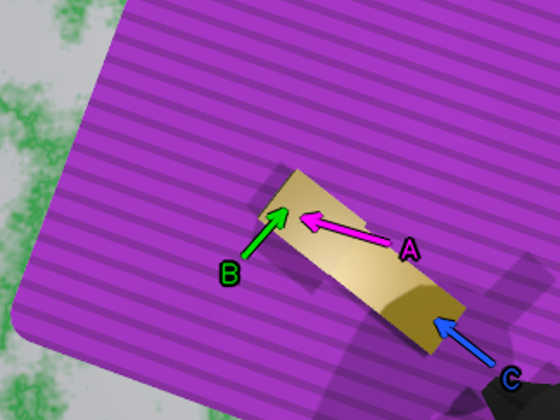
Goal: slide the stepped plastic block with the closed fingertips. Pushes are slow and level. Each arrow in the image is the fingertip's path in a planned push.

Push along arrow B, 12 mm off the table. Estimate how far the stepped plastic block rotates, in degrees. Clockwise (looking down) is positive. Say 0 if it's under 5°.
18
